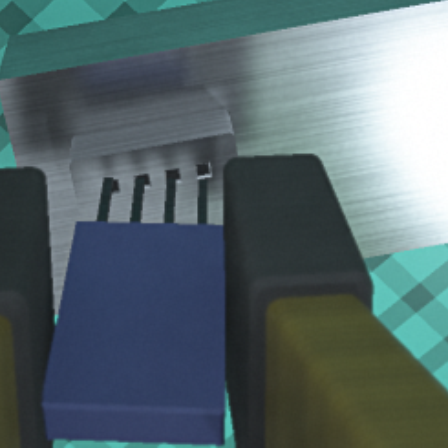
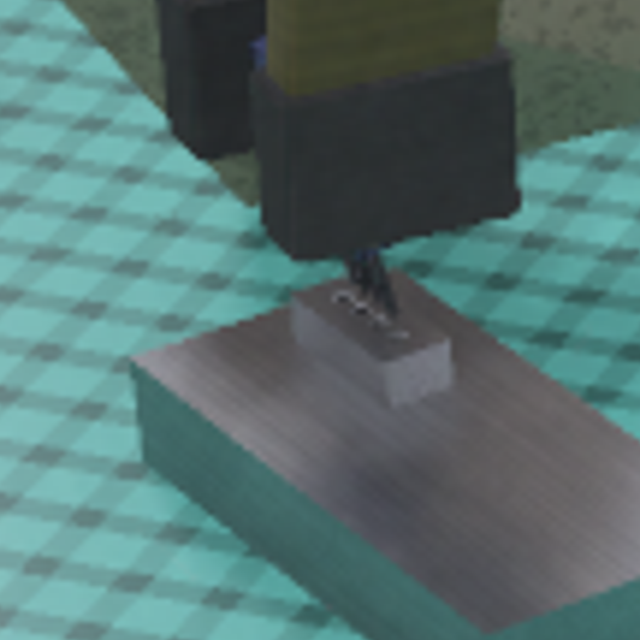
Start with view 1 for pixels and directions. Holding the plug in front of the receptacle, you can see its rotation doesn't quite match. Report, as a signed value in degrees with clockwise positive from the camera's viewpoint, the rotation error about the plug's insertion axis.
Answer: +8 degrees
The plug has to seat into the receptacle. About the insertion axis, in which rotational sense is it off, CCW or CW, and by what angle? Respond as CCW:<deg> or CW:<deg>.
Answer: CW:8
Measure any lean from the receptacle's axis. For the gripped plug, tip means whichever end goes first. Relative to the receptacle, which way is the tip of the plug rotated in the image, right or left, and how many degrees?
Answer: Right, 7 degrees
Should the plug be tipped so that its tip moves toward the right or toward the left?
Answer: Its tip should move toward the left.
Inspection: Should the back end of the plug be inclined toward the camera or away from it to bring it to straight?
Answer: The back end should be inclined 10° toward the camera.
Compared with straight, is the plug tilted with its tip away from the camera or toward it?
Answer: It's tilted with its tip toward the camera.
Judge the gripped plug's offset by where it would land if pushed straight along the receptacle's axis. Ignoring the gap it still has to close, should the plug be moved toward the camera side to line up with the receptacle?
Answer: No
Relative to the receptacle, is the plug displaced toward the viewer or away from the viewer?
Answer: Toward the viewer
